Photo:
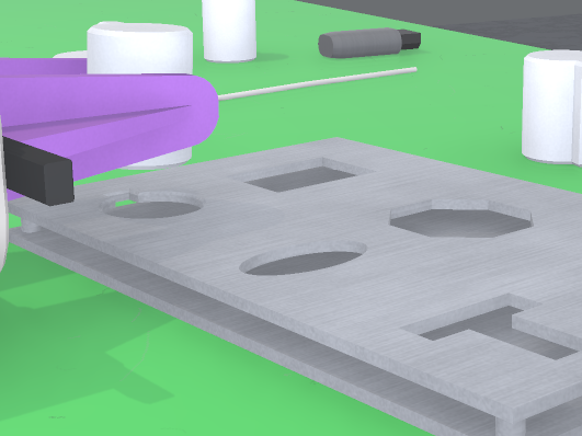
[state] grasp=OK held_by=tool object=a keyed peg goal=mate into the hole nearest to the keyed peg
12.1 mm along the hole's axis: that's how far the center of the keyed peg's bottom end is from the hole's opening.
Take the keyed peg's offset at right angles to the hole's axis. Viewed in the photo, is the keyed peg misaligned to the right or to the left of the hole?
Left
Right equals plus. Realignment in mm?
2.6 mm
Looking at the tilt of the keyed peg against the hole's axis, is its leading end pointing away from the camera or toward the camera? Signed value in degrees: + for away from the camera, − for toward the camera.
-1
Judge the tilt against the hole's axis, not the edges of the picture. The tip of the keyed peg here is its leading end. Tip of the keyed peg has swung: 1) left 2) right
1
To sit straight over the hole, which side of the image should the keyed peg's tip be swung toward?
Right
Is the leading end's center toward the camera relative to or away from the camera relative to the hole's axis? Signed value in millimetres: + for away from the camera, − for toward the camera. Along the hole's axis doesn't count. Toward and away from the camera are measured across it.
-1.5
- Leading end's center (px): (140, 160)
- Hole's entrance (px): (152, 204)
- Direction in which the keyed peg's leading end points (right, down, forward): [-0.04, 0.97, 0.22]
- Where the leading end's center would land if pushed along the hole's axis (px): (142, 206)
